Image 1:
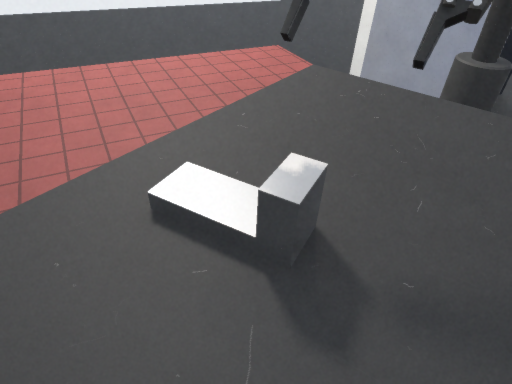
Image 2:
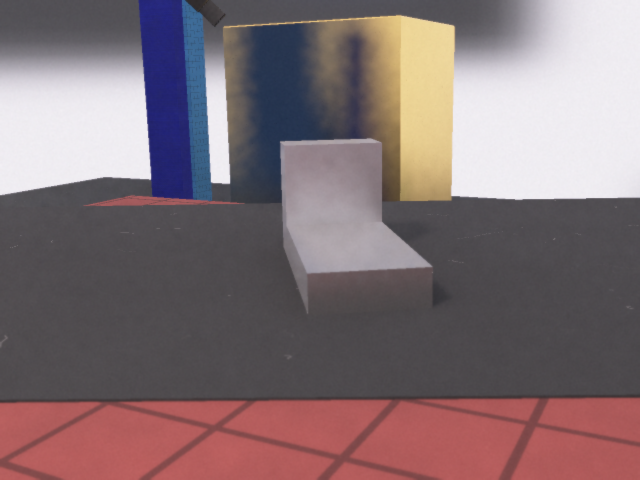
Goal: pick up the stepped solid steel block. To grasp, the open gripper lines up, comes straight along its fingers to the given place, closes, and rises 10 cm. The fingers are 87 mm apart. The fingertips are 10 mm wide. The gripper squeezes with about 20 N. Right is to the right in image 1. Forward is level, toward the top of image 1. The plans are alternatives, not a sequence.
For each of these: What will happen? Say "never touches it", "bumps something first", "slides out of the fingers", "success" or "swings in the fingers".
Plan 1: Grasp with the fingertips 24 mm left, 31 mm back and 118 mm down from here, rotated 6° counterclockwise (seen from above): bumps something first
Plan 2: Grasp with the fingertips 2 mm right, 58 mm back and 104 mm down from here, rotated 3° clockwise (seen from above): bumps something first
